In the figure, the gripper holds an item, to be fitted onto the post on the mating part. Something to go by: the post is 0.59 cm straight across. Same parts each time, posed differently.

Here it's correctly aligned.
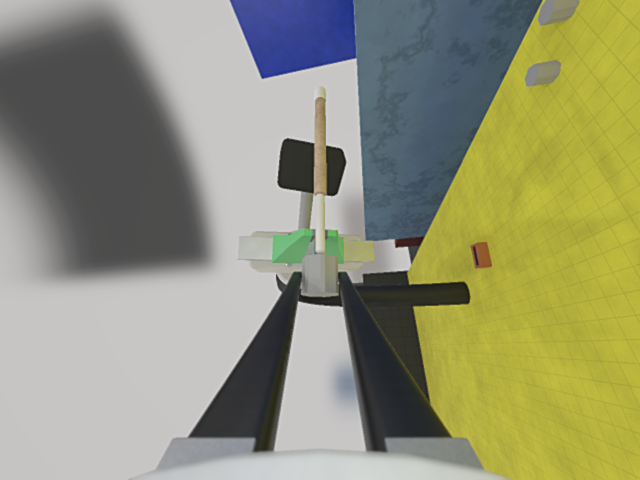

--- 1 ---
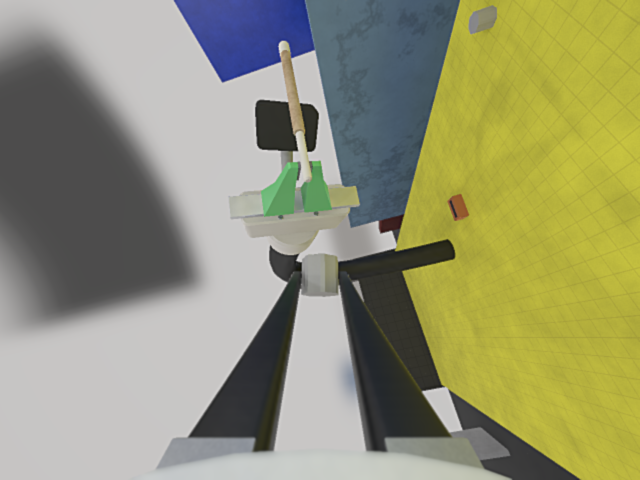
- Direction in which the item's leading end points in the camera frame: [0.00, -0.94, 0.34]

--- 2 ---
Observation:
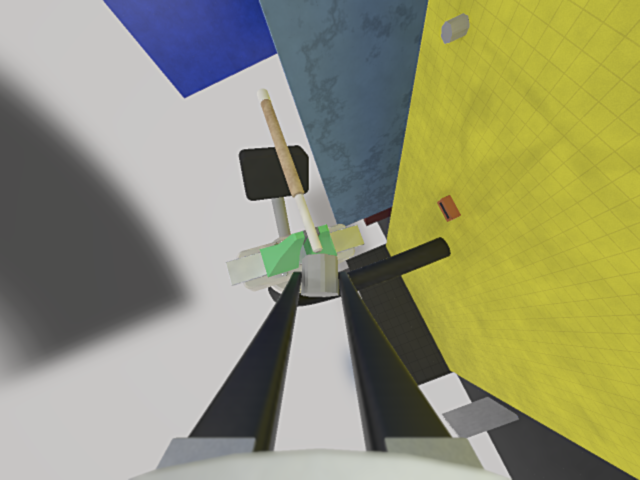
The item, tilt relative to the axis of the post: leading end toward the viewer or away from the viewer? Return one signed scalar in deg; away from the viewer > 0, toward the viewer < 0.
+2
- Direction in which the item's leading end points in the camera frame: [0.00, -0.94, 0.34]

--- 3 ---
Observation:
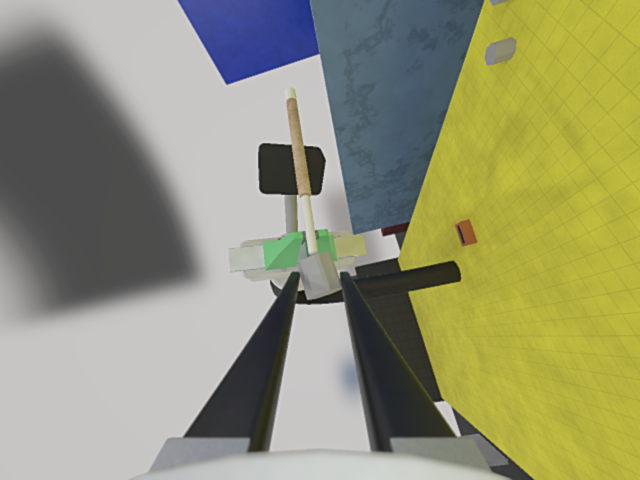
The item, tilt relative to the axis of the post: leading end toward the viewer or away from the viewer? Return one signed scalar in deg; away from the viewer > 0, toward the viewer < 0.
-1
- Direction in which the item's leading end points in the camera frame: [-0.31, -0.90, 0.31]

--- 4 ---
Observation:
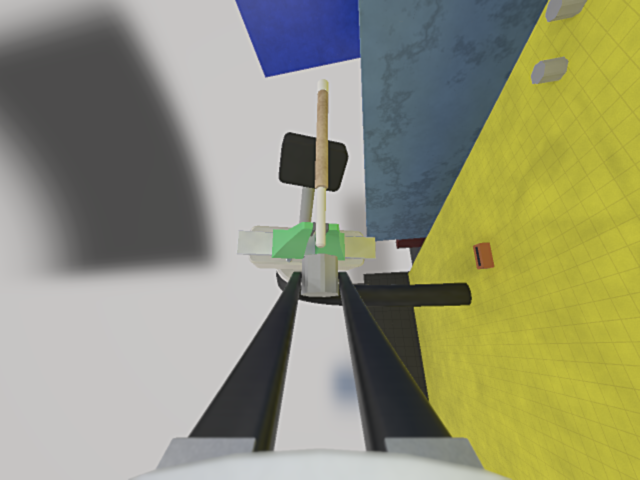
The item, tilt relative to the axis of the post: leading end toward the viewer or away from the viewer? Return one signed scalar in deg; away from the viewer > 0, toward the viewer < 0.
0
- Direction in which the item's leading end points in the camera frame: [0.00, -0.94, 0.34]

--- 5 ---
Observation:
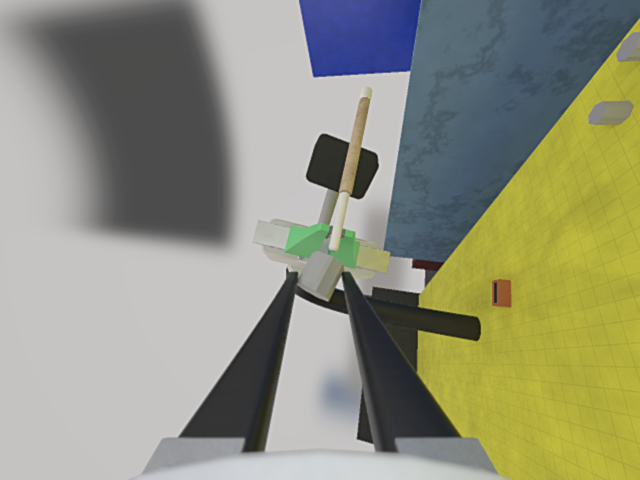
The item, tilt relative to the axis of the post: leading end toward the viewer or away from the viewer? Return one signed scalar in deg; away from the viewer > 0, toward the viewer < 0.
0
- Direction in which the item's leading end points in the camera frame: [0.47, -0.83, 0.32]

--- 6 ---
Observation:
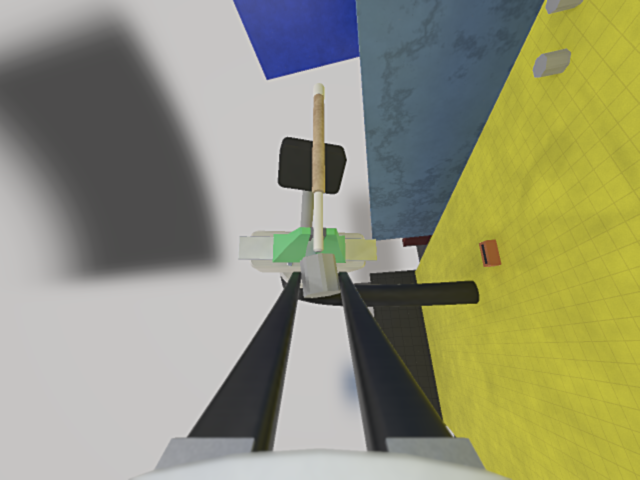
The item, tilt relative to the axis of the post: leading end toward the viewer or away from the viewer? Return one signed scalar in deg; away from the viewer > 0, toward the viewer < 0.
0
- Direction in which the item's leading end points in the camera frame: [-0.14, -0.93, 0.34]

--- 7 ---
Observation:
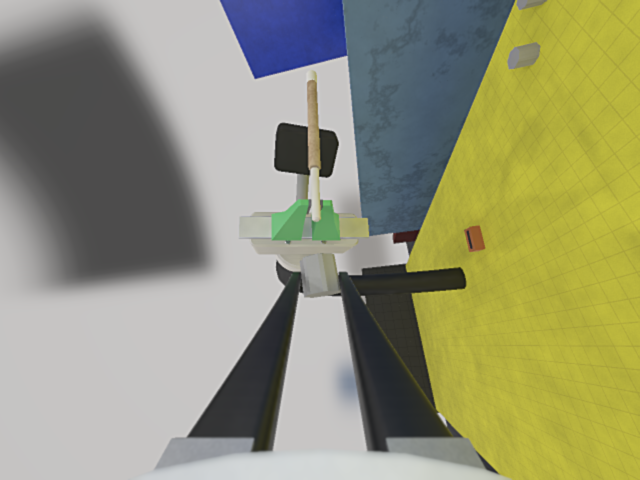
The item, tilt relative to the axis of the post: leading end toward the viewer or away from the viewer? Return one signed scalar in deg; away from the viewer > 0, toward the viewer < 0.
0
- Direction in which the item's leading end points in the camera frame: [-0.15, -0.93, 0.34]
